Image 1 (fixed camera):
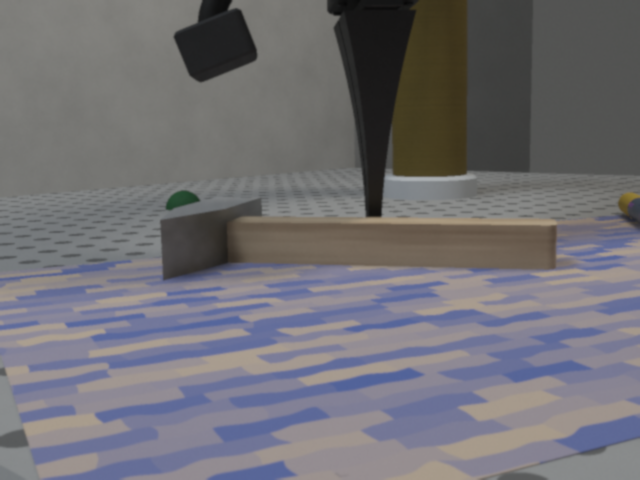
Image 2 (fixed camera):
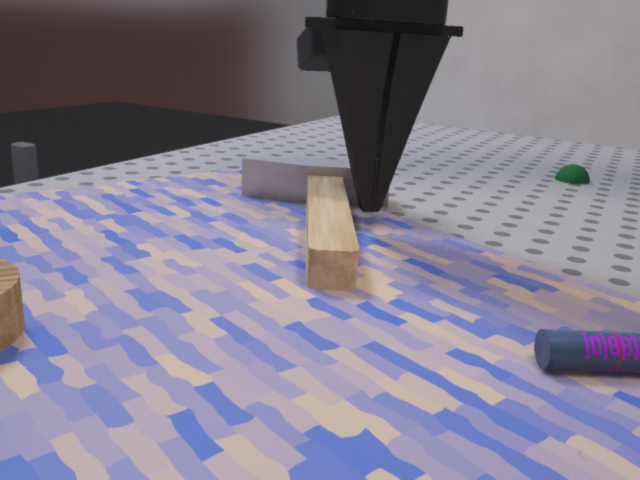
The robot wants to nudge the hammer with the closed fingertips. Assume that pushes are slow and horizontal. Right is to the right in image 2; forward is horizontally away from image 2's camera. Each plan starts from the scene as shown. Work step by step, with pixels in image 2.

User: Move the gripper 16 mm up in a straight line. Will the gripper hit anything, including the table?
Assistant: Path of the gripper's tip: (369, 211) to (371, 186)
Height above the table: 16 mm to 32 mm
Nothing is in the way.
Answer: No

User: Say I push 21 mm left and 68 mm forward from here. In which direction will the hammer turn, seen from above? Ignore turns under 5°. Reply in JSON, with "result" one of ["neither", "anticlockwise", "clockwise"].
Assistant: Center of mass: (328, 184)
Path: (369, 211) to (333, 183)
Looking along the push, its line passes 1 mm right of the center of mass.
The fingertip meets that side 74° from head-on, so it slides along it, and the force ends up left of the center of mass.
That turns it clockwise.
Answer: {"result": "clockwise"}

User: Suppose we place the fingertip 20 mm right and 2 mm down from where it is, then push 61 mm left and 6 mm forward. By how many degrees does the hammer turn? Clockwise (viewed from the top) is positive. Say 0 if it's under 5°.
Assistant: Center of mass: (328, 184)
Path: (399, 216) to (303, 208)
Looking along the push, its line passes 71 mm left of the center of mass.
Pushing on the left turns it clockwise.
Answer: 24

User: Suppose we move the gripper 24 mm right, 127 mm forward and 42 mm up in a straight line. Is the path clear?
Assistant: Path of the gripper's tip: (369, 211) to (391, 118)
Height above the table: 16 mm to 58 mm
Nothing is in the way.
Answer: Yes

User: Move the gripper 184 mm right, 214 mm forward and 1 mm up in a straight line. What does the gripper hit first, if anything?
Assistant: Path of the gripper's tip: (369, 211) to (544, 159)
Height above the table: 16 mm to 17 mm
Nothing is in the way.
Answer: Nothing

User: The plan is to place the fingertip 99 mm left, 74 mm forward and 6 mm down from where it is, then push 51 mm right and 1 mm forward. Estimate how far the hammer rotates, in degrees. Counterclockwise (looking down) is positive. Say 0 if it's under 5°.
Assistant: Center of mass: (328, 184)
Path: (228, 184) to (297, 187)
Looking along the push, its line passes 1 mm left of the center of mass.
The fingertip meets that side 74° from head-on, so it slides along it, and the force ends up left of the center of mass.
That turns it clockwise.
Answer: -15

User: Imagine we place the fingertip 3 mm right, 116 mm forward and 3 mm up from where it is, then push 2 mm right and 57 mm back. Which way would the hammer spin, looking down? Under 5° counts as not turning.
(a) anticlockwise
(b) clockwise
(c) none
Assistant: Center of mass: (328, 184)
Path: (362, 168) to (370, 185)
Looking along the push, its line passes 29 mm left of the center of mass.
Pushing on the left turns it clockwise.
Answer: b
